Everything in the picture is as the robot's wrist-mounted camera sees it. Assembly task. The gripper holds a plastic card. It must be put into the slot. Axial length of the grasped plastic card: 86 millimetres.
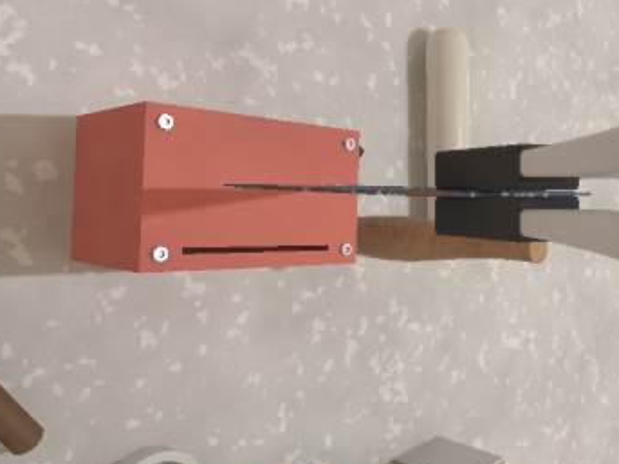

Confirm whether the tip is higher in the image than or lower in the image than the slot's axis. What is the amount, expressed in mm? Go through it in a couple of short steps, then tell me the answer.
Tip at [308, 186], slot at [261, 249]
Gap along the axis ≈ 24.6 mm
Pushed straight in, it lands at [264, 187]
Its miss has a component of 62.3 px toward the top of the picture
Scale that way ≈ 3.02 px/mm
Offset = 62.3 / 3.02 = 20.6 mm
So: Higher, 20.6 mm
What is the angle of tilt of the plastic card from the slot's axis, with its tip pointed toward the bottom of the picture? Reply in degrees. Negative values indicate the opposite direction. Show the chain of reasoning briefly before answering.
Tip at [308, 186]
50 mm back along its center line: [406, 190]
If it were straight, that would be at [425, 184]
The difference has a component of 7.2 px toward the bottom of the picture
At about 3.94 px/mm, that's 7.2 / 3.94 = 1.8 mm
Its tail end leans asin(1.8 / 50) = 2° that way, so its tip points toward the top of the picture
So: -2
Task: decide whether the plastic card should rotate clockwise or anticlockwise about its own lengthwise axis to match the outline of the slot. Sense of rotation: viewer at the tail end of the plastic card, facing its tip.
Clockwise
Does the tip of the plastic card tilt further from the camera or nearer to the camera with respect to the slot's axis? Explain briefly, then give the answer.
If it were straight, the plastic card would be seen about 36° from end-on
It's seen about 29° from end-on
Its tail end leans 36 - 29 = 7° nearer to the camera, so its tip points further from the camera
So: Further
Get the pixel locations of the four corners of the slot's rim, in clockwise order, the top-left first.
[183, 247], [327, 245], [327, 250], [183, 254]
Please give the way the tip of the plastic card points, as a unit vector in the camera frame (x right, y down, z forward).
[-0.64, -0.03, 0.77]
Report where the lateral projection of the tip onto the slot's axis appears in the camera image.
[306, 253]
